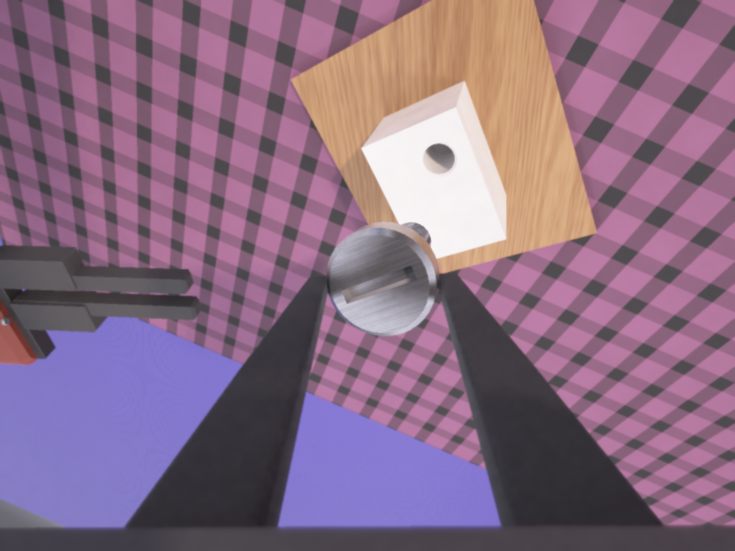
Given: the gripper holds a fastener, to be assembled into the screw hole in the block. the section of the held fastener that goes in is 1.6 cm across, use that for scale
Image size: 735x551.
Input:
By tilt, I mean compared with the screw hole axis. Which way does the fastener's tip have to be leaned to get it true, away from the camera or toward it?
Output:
Toward
